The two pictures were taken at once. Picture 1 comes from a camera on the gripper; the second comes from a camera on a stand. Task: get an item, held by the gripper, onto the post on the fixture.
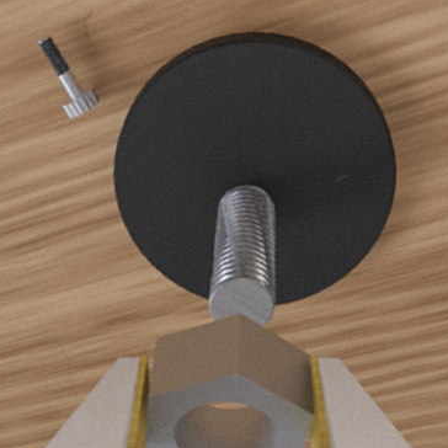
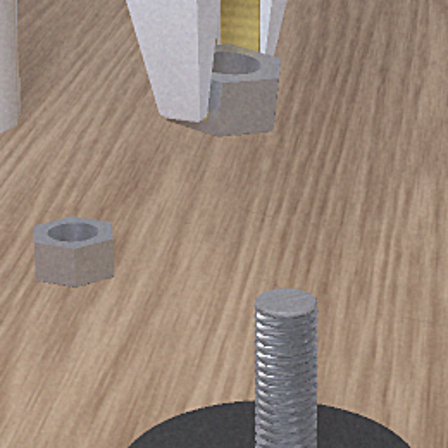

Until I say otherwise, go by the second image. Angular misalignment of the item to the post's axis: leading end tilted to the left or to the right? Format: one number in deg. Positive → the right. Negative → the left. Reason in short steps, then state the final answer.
Leading end at [221, 116]
10 mm back along its center line: [225, 76]
If it were straight, that would be at [221, 76]
The difference has a component of 4.0 px to the right
At about 4.18 px/mm, that's 4.0 / 4.18 = 1.0 mm
Its back end leans asin(1.0 / 10) = 6° that way, so its leading end points to the left
Answer: -6
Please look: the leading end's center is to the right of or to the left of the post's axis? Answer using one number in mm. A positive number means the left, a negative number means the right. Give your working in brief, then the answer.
Leading end at [221, 116], post at [286, 300]
Gap along the axis ≈ 45.2 mm
Pushed straight on, it lands at [223, 289]
Its miss has a component of 63.0 px to the left
Scale that way ≈ 4.06 px/mm
Offset = 63.0 / 4.06 = 15.5 mm
Answer: 15.5
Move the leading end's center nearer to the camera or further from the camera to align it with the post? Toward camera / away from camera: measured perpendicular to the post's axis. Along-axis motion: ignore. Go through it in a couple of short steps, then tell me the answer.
The second image: leading end at [221, 116], post at [286, 300]
The first image: leading end at [229, 376], post at [241, 307]
Let g be the gap along the axis, d the offset away from the second image's camera, and s the offset to the right in the second image
s ≈ -15.5 mm
In the second image it looks 43.9 mm out along the axis: 0.92 g + 0.4 d + 0.01 s = 43.9
In the first image it looks -1.5 mm across the axis (right is positive): 0.88 d + 0.47 s = -1.5
Solving: g = 45.0 mm, d = 6.6 mm
Answer: Nearer
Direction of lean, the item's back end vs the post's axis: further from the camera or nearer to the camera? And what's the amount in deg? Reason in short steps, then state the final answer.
Leading end at [221, 116]
10 mm back along its center line: [225, 76]
If it were straight, that would be at [221, 76]
The difference has a component of 0.5 px nearer to the camera
At about 1.2 px/mm, that's 0.5 / 1.2 = 0.4 mm
Its back end leans asin(0.4 / 10) = 2° that way, so its leading end points further from the camera
Answer: Nearer, 2°
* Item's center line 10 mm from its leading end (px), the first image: [227, 420]
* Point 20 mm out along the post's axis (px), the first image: [239, 361]
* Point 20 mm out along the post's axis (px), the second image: [286, 223]
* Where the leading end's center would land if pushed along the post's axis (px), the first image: [238, 243]
